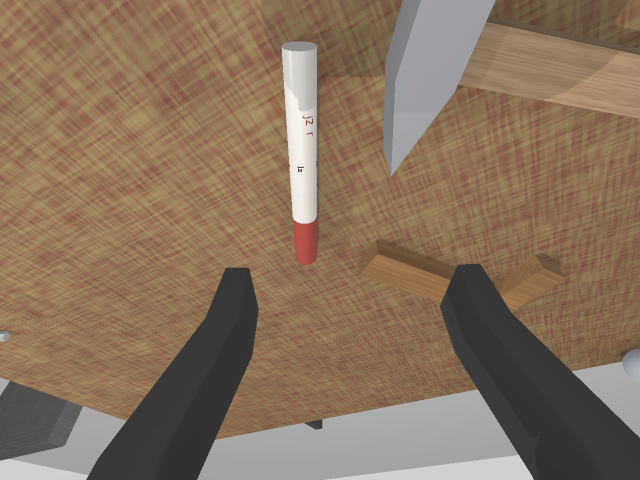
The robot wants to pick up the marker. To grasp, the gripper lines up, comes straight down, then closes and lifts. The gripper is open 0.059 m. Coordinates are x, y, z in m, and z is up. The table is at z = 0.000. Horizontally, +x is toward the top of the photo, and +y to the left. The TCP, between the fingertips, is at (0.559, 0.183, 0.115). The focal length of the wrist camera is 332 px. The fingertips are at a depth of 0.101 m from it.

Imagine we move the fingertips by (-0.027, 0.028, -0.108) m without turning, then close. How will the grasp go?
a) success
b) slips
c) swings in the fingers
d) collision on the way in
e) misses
a

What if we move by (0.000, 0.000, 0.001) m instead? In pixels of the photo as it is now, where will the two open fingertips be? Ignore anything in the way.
(254, 291) and (448, 288)

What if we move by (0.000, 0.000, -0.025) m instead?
(263, 233) and (427, 231)
